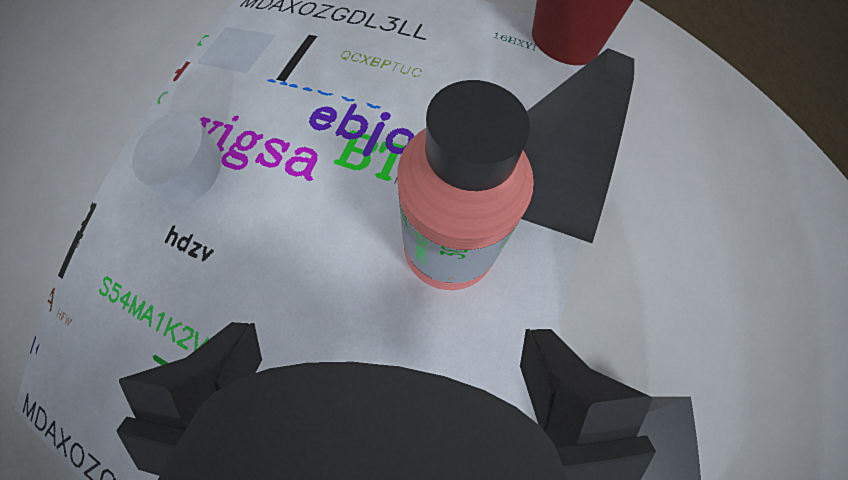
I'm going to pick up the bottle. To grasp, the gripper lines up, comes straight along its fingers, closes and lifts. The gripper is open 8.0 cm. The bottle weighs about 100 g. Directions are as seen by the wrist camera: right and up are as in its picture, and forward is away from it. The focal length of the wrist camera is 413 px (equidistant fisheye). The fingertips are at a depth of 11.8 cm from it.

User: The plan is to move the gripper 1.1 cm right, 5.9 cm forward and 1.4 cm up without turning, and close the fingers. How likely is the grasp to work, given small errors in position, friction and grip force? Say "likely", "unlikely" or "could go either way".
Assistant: unlikely

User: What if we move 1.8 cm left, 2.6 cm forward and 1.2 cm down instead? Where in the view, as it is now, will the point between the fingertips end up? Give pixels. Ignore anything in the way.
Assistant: [344, 359]

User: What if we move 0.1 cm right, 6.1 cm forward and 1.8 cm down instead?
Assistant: [402, 352]
